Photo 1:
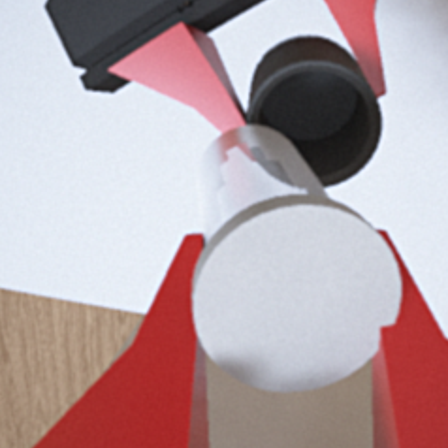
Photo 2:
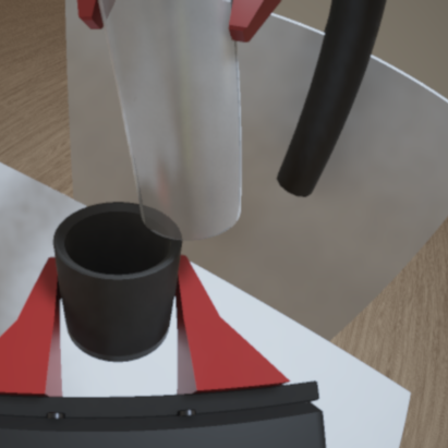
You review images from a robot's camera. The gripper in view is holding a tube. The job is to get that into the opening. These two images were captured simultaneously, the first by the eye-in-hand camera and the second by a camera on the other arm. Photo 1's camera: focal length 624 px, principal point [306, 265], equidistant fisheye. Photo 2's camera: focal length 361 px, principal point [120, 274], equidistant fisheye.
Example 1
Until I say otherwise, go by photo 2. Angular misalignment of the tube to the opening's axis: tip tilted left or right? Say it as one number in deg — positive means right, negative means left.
+10
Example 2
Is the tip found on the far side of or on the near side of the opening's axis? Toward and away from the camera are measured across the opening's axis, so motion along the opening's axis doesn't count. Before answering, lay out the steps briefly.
Photo 2: tip at [190, 211], opening at [117, 234]
Photo 1: tip at [249, 176], opening at [314, 127]
Let g be the gap along the axis, d the offset away from photo 2's camera, and s the offset to the right in photo 2
s ≈ 20.7 mm
In photo 2 it looks 6.7 mm out along the axis: 0.81 g + 0.58 d - 0.07 s = 6.7
In photo 1 it looks 9.6 mm out along the axis: 0.33 g + 0.93 d + 0.17 s = 9.6
Solving: g = 7.2 mm, d = 4.0 mm
Final answer: far side
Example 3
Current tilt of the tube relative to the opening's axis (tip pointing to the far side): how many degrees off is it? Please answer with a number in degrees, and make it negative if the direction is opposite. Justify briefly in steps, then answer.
If it were straight, the tube would be seen about 59° from end-on
It's seen about 55° from end-on
Its back end leans 59 - 55 = 4° to the near side, so its tip points to the far side
Final answer: +4
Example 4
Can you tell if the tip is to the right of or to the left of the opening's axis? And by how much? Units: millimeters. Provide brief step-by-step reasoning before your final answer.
Tip at [190, 211], opening at [117, 234]
Gap along the axis ≈ 7.4 mm
Pushed straight in, it lands at [188, 232]
Its miss has a component of 70.3 px right
Scale that way ≈ 3.39 px/mm
Offset = 70.3 / 3.39 = 20.7 mm
Final answer: right, 20.7 mm
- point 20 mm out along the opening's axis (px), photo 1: [319, 154]
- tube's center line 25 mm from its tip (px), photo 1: [261, 206]
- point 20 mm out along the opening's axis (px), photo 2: [117, 172]
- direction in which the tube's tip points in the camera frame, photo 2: [0.18, 0.70, 0.69]
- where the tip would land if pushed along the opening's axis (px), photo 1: [250, 165]
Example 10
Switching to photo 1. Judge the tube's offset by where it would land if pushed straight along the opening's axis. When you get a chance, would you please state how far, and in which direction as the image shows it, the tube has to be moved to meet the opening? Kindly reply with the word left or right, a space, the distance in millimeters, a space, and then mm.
right 18.3 mm
